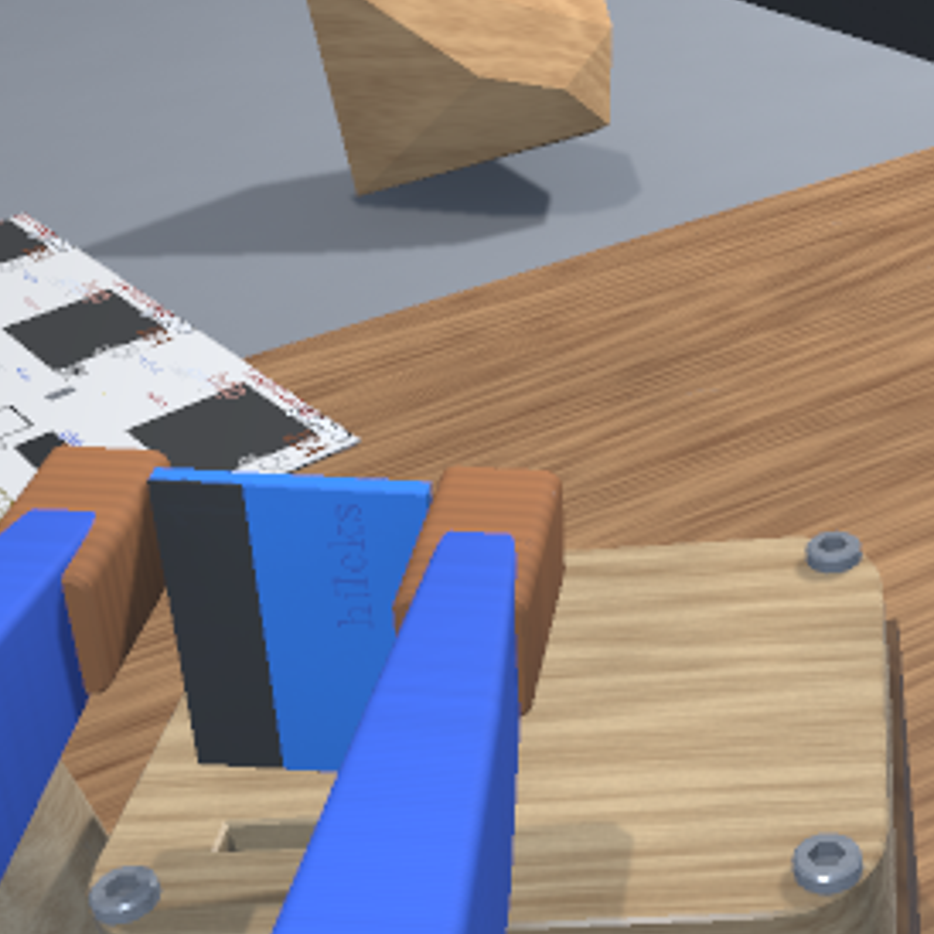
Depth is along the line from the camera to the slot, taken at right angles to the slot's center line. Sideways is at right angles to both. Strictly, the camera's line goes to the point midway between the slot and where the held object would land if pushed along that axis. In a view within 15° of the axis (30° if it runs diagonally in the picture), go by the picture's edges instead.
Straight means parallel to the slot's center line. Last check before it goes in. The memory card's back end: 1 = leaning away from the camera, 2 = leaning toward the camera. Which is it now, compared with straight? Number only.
2
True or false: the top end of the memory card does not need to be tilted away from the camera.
False
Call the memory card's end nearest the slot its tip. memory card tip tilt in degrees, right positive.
-7
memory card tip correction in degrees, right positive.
7
